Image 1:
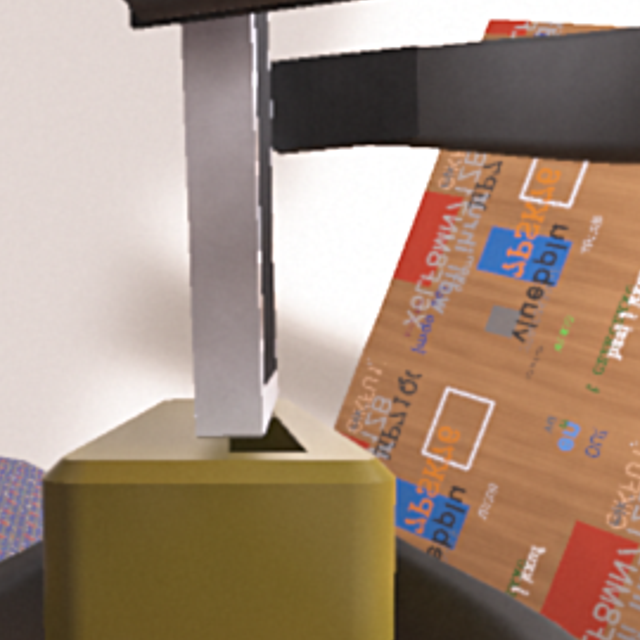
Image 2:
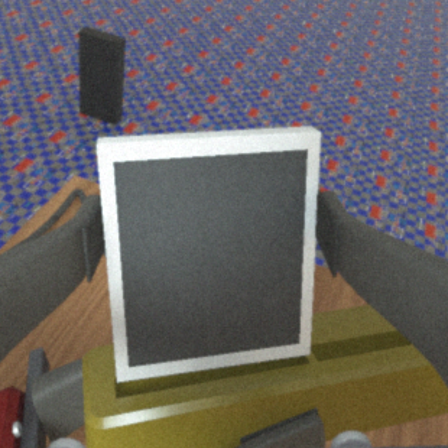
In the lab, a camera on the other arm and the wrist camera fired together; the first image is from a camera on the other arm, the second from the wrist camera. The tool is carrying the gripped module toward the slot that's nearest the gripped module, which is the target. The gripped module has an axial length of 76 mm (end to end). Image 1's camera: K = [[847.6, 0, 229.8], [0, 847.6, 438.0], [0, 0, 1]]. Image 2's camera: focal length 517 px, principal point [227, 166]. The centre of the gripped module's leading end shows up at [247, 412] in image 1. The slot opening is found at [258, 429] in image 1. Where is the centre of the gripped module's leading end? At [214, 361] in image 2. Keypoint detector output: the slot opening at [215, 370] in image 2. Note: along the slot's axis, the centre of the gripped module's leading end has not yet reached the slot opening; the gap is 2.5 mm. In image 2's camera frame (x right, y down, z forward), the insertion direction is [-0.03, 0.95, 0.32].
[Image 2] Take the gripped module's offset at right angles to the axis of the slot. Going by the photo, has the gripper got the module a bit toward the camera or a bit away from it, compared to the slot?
A bit away from the camera, 2 mm.

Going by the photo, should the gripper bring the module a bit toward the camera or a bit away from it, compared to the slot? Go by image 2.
A bit toward the camera, 2 mm.

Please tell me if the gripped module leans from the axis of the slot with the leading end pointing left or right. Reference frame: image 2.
Right

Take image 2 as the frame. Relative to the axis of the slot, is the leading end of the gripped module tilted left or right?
Right

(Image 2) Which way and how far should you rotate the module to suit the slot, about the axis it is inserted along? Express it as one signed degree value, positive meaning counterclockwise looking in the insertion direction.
+5°

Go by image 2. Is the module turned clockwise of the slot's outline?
Yes.

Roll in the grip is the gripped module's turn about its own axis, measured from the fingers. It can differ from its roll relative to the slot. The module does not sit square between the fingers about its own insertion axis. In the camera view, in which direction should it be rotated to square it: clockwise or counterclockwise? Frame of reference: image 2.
Clockwise

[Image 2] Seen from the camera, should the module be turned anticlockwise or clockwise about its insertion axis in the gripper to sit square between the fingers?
Clockwise

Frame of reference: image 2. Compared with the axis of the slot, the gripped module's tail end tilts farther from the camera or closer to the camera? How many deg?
1° farther
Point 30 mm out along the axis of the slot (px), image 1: [259, 219]
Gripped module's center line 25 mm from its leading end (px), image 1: [242, 237]
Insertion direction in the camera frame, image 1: [0.00, 1.00, 0.09]
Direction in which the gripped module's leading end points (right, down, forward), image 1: [0.03, 0.99, 0.12]
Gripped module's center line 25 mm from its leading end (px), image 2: [213, 294]
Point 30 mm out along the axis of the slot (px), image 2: [217, 291]
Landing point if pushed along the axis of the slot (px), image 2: [214, 367]
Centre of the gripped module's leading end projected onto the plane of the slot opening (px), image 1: [247, 429]
